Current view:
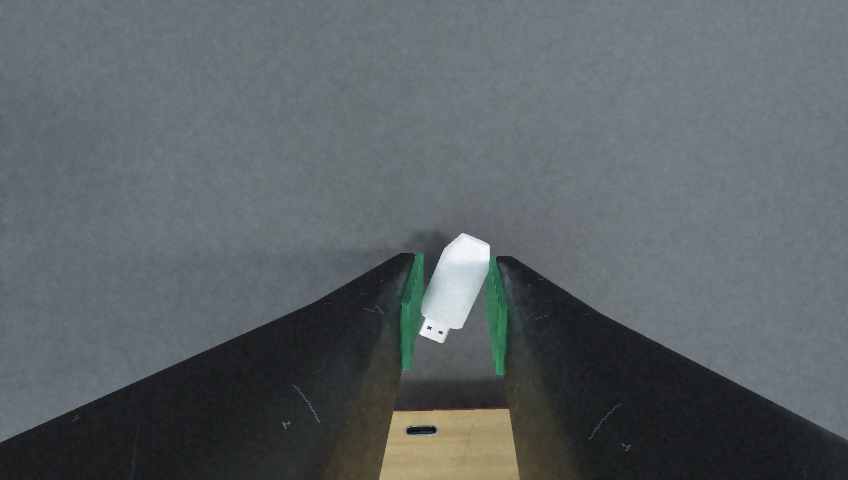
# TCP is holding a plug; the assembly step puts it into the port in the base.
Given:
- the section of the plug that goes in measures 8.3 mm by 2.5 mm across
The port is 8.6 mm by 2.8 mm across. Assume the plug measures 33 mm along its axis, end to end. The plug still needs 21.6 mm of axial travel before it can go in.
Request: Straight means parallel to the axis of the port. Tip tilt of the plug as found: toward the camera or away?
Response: As found, the tip is tilted 2° toward the camera.
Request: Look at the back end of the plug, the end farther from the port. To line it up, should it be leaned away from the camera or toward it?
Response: Toward it
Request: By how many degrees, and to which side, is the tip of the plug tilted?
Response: 22° to the left
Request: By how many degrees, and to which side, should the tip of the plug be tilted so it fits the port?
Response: 22° to the right
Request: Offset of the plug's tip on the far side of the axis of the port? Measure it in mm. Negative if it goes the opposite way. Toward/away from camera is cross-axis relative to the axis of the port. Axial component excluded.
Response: 13
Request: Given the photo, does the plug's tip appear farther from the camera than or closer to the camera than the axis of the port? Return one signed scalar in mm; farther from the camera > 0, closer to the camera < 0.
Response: 13
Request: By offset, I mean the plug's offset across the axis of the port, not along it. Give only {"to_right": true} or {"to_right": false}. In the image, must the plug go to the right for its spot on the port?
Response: {"to_right": false}
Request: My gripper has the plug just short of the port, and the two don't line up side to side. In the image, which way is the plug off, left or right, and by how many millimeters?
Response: Right, 3 mm
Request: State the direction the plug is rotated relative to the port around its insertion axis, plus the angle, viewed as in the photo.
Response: clockwise, 7°
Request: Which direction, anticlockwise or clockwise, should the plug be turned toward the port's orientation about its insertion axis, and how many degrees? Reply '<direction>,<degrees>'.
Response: anticlockwise,7
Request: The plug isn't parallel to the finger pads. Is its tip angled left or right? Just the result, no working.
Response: Left
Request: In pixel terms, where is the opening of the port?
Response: (421, 430)
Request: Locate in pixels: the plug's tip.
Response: (431, 337)
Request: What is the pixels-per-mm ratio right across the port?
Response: 3.5
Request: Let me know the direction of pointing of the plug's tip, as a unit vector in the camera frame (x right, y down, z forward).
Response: [-0.38, 0.90, 0.22]
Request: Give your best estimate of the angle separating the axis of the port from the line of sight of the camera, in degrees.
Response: 47°
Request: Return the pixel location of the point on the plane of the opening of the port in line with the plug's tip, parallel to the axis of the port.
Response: (430, 397)
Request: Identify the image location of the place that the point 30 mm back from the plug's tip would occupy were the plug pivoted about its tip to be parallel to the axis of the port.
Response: (431, 242)
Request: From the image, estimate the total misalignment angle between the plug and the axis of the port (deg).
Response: 22°
